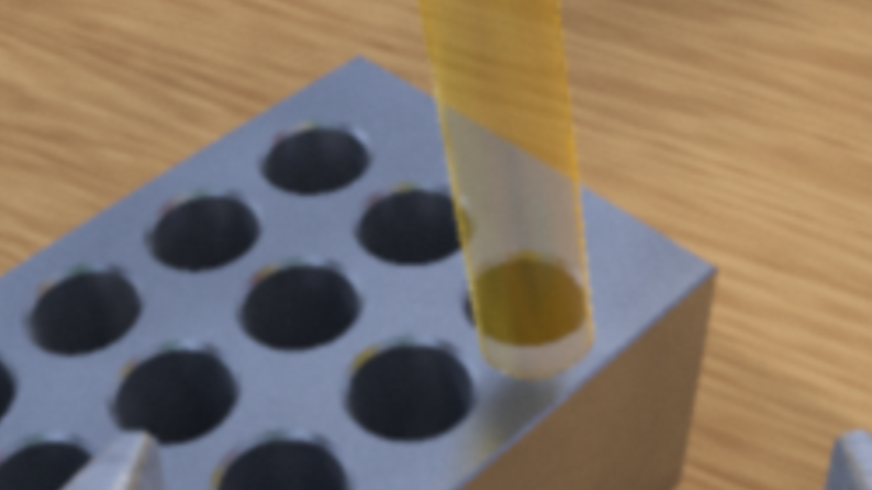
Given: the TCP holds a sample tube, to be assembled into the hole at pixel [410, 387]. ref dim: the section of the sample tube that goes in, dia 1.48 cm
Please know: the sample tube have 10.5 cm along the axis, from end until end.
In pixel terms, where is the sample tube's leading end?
[537, 344]

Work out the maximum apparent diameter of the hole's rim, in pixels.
127 px

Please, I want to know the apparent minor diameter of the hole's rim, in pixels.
97 px

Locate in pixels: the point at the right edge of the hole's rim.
[474, 385]

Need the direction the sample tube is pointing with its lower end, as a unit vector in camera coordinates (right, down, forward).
[0.13, 0.75, 0.64]

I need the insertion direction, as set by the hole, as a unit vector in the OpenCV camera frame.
[0.01, 0.67, 0.74]

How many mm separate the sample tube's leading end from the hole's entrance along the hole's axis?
7.2 mm

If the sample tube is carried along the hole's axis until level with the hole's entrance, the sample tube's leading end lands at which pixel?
[536, 380]

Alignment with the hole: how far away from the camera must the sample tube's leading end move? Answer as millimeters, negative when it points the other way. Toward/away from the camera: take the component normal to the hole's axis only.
-0.7

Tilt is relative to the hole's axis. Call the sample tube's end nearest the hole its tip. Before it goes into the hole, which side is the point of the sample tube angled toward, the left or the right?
It's angled toward the right.

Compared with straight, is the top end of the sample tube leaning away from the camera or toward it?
Away

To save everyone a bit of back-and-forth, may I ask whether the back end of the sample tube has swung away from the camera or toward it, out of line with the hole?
Away
